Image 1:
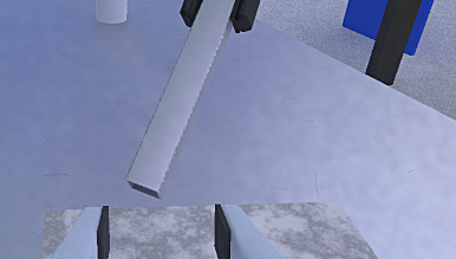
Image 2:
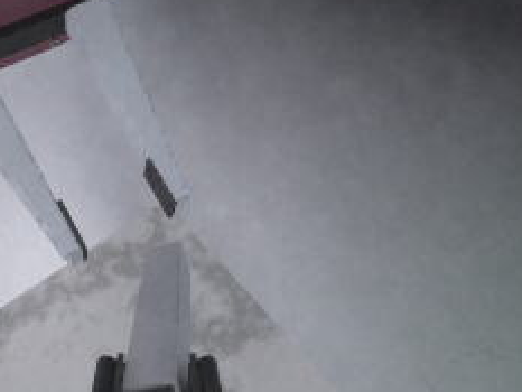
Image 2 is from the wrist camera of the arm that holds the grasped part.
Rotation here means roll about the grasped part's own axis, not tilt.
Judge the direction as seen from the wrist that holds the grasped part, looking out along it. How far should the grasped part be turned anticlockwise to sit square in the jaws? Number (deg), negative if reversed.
-15
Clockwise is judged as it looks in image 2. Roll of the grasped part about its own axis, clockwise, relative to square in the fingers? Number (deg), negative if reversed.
-15
